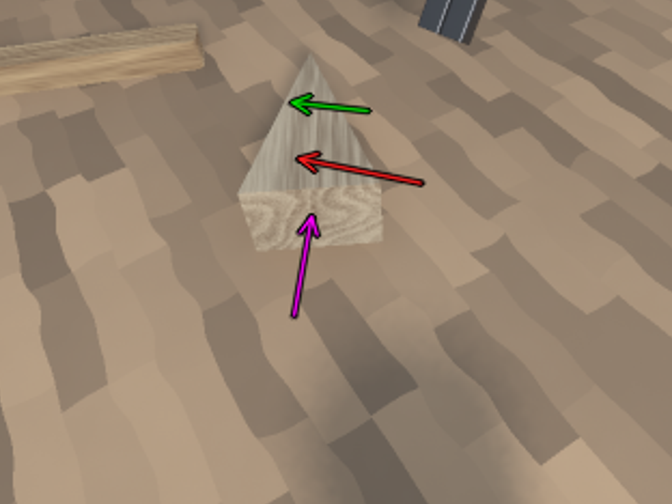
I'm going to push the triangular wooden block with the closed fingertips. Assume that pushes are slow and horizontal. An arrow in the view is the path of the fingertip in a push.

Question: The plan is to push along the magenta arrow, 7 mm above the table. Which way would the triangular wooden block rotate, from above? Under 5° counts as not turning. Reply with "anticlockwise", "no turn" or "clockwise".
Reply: no turn
